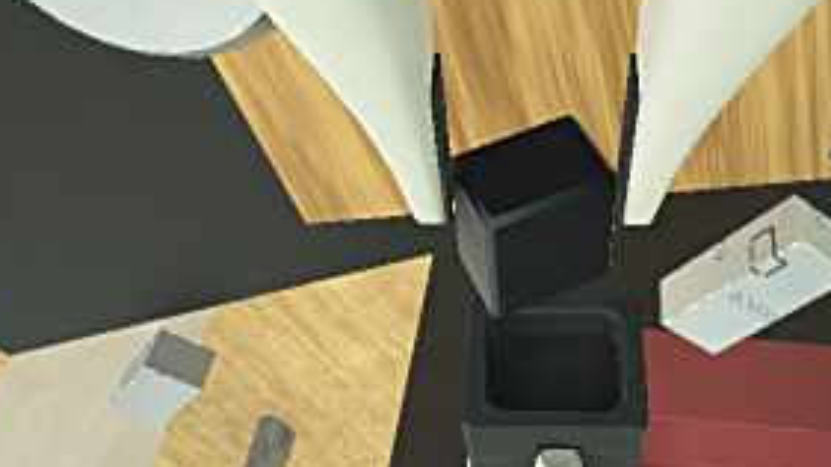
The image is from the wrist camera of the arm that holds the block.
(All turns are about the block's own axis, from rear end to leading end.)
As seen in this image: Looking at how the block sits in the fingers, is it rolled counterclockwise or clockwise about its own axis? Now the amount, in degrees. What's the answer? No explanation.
counterclockwise, 26°
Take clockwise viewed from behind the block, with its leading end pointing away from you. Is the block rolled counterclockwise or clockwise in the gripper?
counterclockwise
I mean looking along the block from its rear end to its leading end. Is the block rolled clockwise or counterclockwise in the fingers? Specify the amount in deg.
counterclockwise, 26°
